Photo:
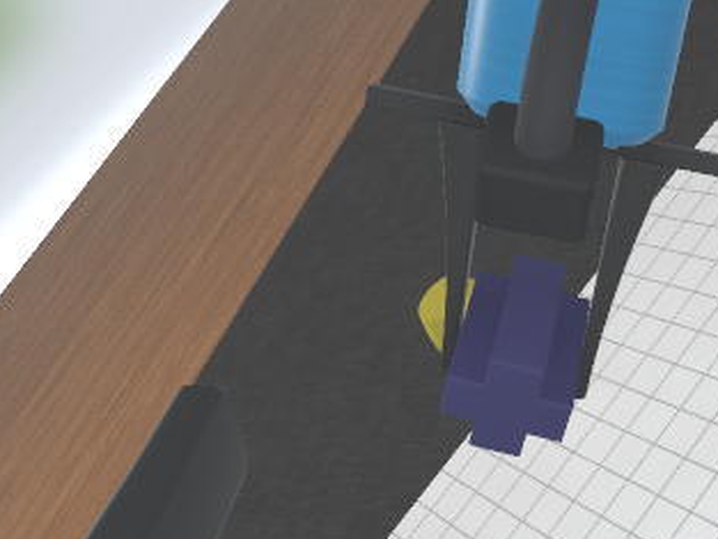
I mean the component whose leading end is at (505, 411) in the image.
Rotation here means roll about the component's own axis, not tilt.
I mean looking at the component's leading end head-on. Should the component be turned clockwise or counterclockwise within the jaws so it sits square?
Counterclockwise
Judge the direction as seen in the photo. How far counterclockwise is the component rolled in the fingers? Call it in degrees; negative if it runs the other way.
-5
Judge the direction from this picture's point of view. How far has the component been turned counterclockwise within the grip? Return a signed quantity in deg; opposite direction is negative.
-5
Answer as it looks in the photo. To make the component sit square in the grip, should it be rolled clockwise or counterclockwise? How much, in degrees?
Counterclockwise, 5°
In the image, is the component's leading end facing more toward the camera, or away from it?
Toward
